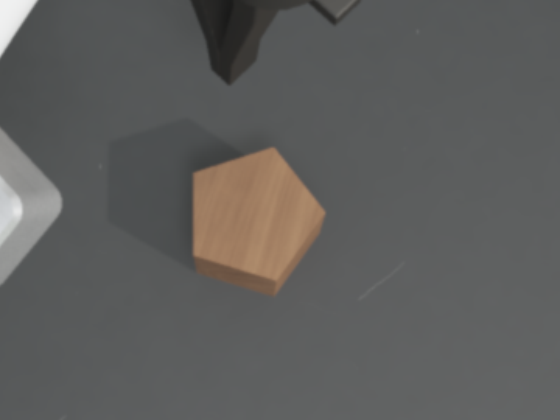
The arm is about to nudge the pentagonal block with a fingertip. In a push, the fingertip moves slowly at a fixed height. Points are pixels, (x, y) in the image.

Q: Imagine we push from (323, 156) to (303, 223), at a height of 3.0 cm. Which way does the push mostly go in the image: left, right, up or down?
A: down

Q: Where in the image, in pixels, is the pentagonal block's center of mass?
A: (252, 223)

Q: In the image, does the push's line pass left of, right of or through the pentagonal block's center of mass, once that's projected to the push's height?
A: Right of it

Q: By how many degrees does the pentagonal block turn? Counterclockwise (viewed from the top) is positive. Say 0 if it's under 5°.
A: -26
